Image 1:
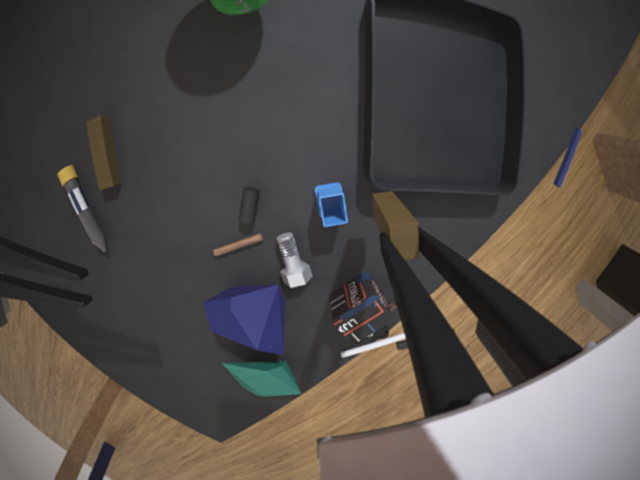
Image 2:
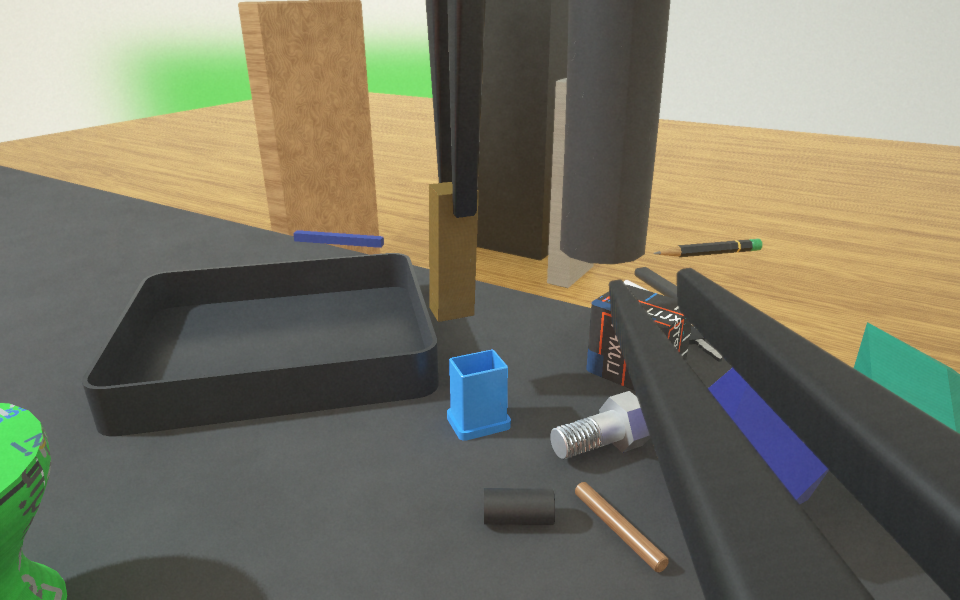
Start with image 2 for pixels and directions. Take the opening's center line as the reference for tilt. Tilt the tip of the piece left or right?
Right

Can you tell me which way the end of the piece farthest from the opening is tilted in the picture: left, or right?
Right

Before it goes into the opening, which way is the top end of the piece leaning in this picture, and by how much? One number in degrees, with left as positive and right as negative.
-2°

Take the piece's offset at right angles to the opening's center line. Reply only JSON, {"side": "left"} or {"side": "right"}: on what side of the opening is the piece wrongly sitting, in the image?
{"side": "left"}

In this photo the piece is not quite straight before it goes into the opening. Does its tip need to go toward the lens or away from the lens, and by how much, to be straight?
Toward the lens, 5°

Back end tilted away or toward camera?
toward

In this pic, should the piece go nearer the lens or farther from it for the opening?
Nearer
